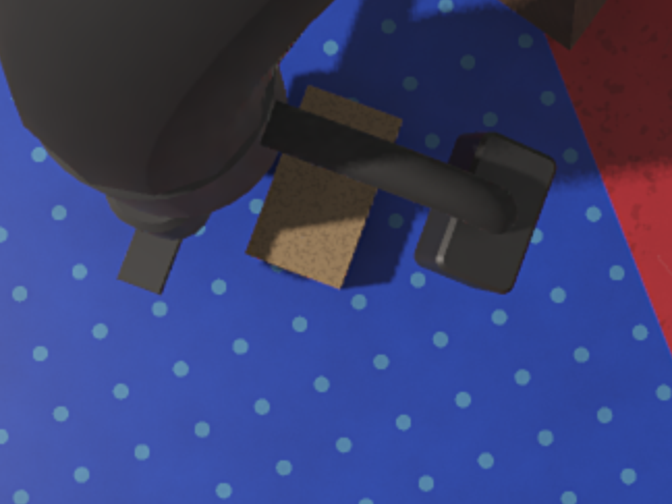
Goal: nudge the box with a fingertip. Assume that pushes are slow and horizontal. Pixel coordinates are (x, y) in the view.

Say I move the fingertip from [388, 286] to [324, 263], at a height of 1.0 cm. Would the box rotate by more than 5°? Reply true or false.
true
